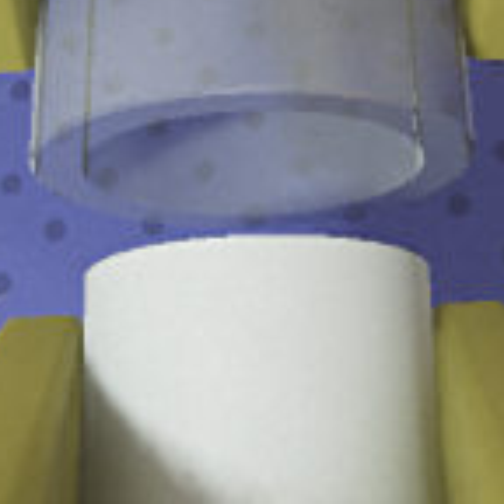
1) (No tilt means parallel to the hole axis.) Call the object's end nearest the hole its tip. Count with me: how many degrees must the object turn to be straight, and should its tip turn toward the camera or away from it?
2.2 degrees, away from the camera.

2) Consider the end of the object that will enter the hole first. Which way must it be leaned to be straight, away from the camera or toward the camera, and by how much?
Away from the camera, 2.2°

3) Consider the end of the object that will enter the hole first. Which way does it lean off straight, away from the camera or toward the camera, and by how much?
Toward the camera, 2.2°
